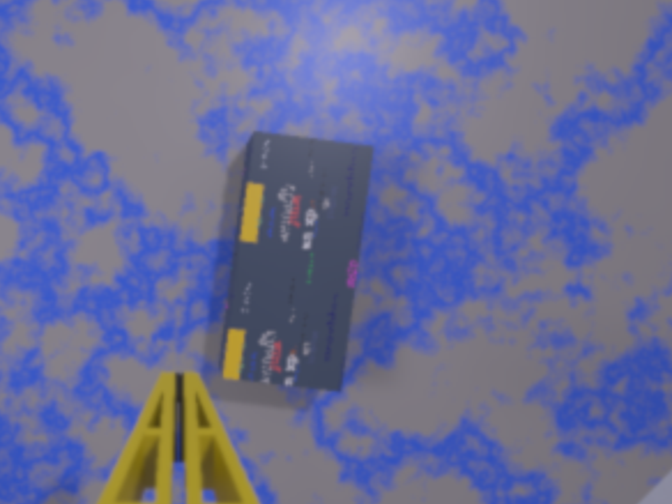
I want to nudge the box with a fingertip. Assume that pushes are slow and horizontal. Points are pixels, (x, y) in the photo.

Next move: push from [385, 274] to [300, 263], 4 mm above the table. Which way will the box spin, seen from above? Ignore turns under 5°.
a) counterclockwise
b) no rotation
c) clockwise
b
